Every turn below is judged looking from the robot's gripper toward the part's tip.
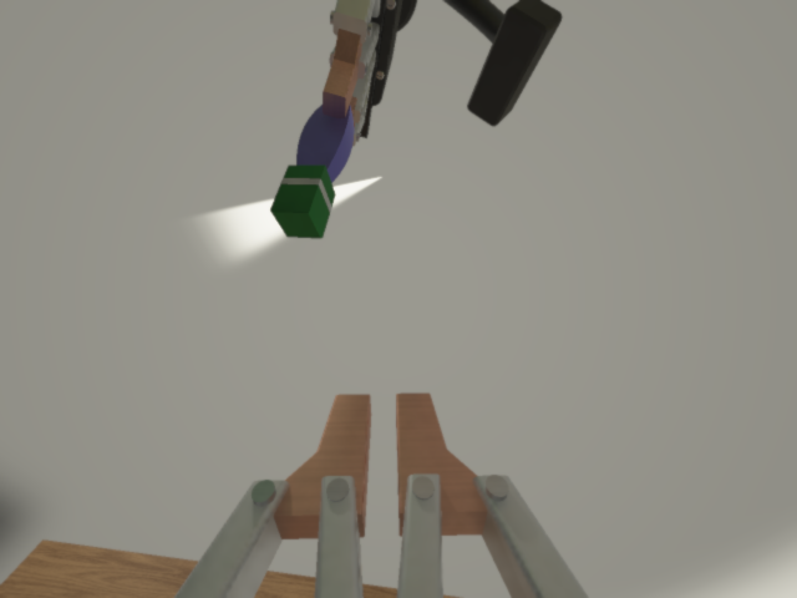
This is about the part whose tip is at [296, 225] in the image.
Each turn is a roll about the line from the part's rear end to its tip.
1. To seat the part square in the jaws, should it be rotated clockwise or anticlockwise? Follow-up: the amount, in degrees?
Anticlockwise, 18 degrees
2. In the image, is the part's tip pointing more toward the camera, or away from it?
Toward
